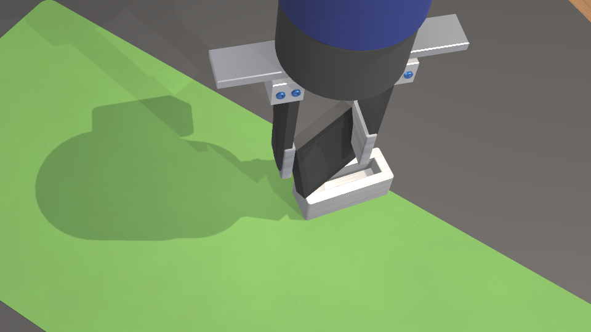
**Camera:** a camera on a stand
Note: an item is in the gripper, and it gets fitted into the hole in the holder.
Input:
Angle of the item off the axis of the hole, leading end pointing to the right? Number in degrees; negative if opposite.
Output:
11

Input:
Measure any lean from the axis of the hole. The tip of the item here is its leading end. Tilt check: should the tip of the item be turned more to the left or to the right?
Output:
left

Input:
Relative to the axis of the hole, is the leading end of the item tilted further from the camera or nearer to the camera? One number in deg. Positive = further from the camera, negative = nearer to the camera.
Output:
-1

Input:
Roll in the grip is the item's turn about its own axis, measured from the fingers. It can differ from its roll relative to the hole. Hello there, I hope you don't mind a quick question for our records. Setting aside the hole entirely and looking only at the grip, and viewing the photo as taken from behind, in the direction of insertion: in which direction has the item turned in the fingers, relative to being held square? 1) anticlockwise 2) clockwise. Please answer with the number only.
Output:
1

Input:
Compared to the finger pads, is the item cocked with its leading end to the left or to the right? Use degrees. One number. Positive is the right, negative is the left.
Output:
9

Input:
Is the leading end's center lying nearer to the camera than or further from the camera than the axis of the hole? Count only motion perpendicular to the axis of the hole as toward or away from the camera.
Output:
nearer

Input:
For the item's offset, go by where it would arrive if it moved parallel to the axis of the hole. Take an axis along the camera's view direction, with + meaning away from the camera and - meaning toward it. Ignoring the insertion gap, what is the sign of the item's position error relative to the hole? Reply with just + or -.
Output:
-

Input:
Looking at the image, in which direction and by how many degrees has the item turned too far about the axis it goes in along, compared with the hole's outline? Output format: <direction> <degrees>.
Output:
counterclockwise 20

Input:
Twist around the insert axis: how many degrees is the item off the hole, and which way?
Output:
20°, counterclockwise
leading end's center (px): [326, 174]
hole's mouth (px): [344, 174]
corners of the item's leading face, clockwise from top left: [296, 191], [347, 150], [355, 157], [305, 199]
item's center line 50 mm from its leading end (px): [319, 125]
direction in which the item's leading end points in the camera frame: [0.10, 0.57, 0.81]
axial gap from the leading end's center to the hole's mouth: 10 mm
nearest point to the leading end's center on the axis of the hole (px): [346, 167]
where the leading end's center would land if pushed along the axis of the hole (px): [324, 182]
